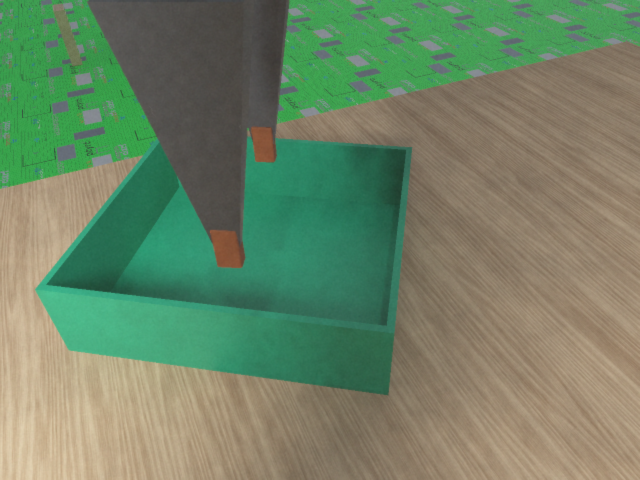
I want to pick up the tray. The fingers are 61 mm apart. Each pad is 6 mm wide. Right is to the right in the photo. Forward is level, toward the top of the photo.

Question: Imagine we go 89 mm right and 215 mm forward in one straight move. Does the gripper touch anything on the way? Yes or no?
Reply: No
